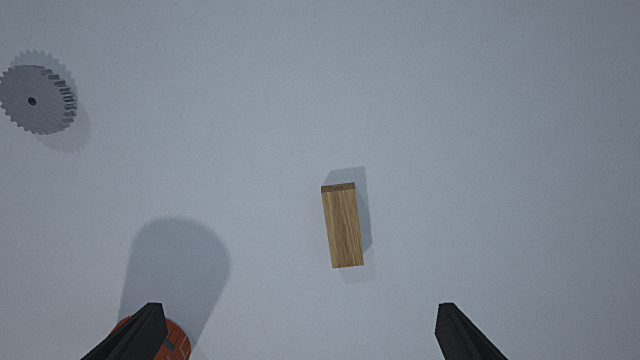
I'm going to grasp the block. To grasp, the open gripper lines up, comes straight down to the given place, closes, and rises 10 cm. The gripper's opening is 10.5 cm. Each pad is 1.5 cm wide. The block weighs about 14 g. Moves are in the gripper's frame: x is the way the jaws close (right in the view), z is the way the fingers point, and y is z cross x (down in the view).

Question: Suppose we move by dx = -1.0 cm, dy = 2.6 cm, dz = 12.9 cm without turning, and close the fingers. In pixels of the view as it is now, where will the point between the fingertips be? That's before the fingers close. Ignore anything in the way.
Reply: [300, 222]

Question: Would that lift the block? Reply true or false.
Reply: true
